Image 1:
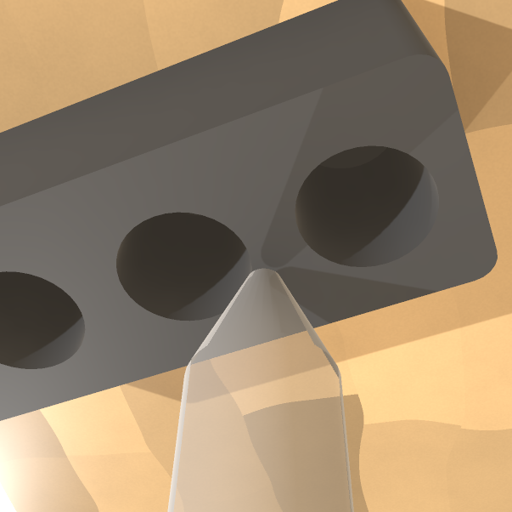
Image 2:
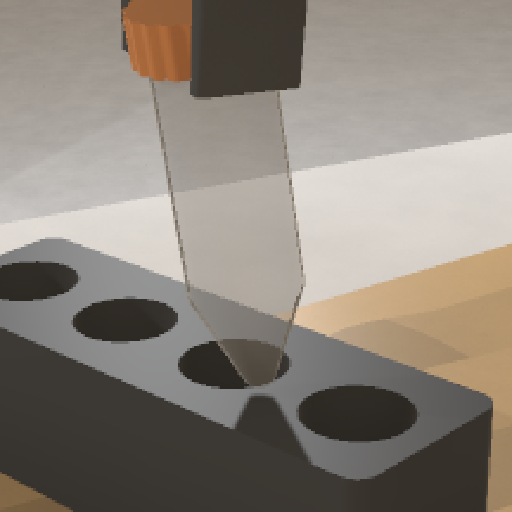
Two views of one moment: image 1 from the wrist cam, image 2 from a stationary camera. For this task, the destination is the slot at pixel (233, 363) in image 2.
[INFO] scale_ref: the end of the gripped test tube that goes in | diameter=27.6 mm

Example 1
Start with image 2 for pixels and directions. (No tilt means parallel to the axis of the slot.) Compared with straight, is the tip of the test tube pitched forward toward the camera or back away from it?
The tip is pitched back away from the camera.

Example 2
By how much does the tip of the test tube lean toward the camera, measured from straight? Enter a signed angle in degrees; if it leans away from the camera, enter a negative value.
-2°

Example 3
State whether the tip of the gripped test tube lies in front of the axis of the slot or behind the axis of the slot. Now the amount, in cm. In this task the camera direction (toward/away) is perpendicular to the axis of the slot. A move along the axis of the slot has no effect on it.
in front, 1.5 cm

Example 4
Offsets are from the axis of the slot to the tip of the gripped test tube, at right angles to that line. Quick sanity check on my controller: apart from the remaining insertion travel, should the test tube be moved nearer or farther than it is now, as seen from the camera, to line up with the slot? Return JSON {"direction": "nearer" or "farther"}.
{"direction": "farther"}

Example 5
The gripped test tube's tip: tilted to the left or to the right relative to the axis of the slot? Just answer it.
right

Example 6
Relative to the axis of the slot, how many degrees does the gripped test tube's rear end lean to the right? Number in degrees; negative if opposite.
-7

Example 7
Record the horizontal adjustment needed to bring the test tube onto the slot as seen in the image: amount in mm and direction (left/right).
6 mm left

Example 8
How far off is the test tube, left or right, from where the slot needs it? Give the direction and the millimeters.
6 mm right
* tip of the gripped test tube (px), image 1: (264, 280)
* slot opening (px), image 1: (184, 269)
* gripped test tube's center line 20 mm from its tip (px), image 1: (263, 360)
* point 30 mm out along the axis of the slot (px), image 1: (167, 378)
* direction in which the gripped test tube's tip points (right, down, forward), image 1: [0.02, -0.62, 0.79]
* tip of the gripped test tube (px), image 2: (260, 380)
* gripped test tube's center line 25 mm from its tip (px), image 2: (246, 288)
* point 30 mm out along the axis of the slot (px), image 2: (232, 251)
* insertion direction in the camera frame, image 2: [0.03, 0.90, 0.44]
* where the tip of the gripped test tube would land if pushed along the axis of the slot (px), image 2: (260, 390)
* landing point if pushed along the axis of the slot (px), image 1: (264, 271)
